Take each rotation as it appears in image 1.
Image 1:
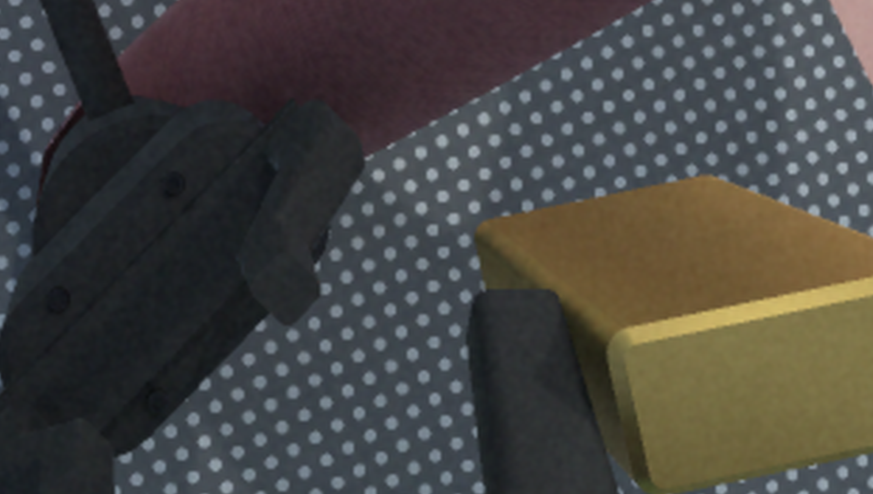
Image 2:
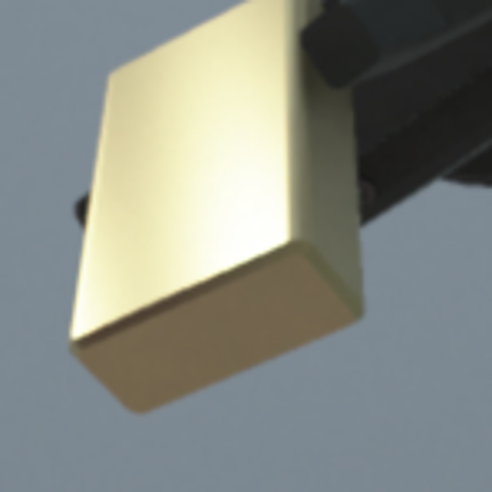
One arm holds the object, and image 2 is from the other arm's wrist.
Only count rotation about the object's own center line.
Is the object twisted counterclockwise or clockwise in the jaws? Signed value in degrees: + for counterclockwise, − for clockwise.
11
